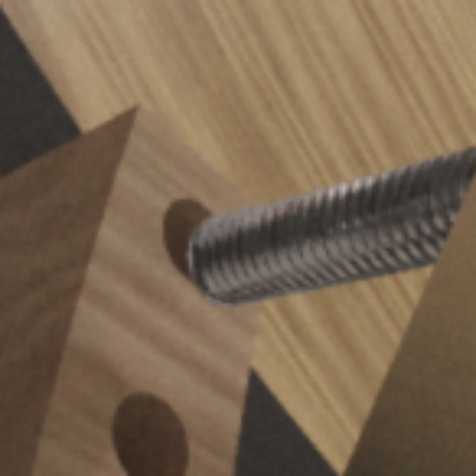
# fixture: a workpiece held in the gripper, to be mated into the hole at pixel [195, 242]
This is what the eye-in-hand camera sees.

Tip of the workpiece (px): [218, 262]
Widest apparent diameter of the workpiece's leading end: 89 px
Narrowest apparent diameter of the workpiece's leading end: 63 px
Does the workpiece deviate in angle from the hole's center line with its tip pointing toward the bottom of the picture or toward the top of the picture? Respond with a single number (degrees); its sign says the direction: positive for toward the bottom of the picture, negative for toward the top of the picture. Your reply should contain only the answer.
-6
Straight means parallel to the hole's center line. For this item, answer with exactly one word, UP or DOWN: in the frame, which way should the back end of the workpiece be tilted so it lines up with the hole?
UP
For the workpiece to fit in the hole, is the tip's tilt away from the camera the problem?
Yes
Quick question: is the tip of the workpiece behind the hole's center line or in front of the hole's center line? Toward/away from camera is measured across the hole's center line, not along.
In front
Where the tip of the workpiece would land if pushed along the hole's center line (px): [147, 291]
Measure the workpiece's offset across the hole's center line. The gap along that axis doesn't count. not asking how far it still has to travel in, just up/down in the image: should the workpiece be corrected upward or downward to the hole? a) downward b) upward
b
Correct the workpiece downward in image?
No
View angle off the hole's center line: 49°
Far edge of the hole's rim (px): [222, 231]
